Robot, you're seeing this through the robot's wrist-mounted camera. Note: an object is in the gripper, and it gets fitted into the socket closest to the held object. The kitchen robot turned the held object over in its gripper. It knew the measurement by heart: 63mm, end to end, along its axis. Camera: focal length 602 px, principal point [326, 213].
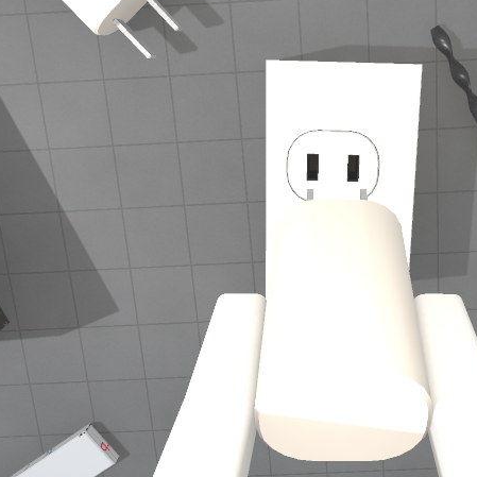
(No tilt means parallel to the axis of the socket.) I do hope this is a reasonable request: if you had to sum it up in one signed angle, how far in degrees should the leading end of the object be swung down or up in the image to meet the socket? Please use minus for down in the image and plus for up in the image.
-21°

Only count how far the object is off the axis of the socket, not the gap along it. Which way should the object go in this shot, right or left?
It should go left.
